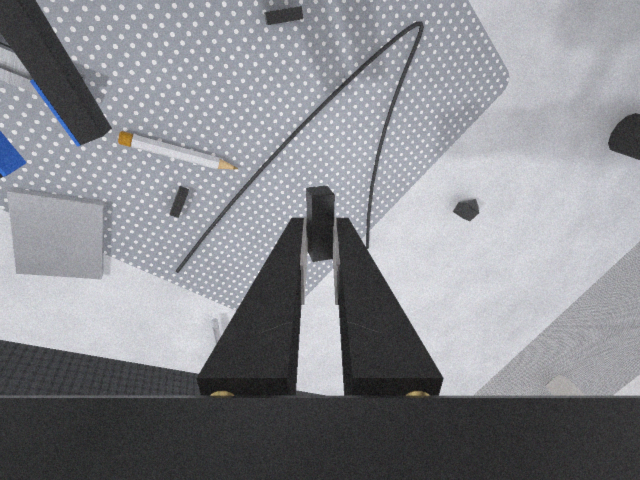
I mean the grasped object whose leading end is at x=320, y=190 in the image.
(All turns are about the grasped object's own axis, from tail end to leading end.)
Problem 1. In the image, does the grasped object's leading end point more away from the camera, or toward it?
toward
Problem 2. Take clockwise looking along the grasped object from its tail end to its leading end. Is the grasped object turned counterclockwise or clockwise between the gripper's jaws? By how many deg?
clockwise, 16°
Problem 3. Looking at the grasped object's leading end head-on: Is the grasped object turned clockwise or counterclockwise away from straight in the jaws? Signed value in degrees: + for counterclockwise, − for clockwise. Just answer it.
16
